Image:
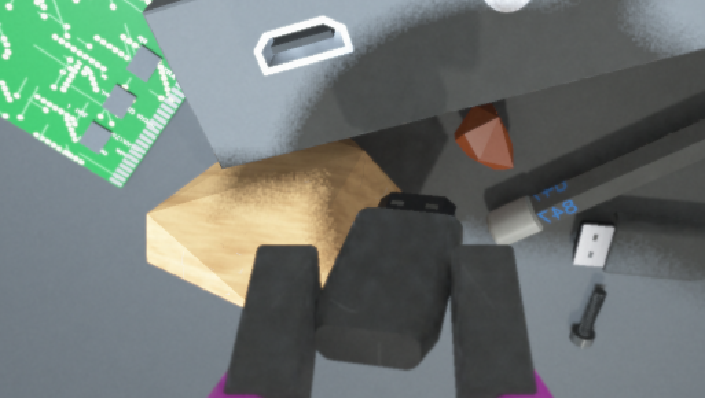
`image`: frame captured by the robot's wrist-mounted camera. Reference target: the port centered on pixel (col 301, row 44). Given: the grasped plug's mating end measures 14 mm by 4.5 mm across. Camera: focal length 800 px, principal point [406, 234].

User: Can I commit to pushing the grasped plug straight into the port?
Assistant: Not yet. Swing the grasped plug's tail end 9° right and 3° farther from the camera, pivoting on its tip. Twist it 17° counterclockwise, as seen from its tail end. Move the grasped plug 25.6 mm left and 22.3 mm closer to the camera. Then guide it straight in.

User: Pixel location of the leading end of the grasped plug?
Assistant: [418, 203]

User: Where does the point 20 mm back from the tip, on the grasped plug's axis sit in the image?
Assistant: [397, 264]

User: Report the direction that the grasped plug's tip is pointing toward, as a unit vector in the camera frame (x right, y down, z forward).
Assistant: [0.19, -0.52, 0.83]

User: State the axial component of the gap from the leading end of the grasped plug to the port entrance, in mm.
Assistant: 8.2

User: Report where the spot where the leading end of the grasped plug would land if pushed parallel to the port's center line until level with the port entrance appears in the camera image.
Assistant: [420, 179]
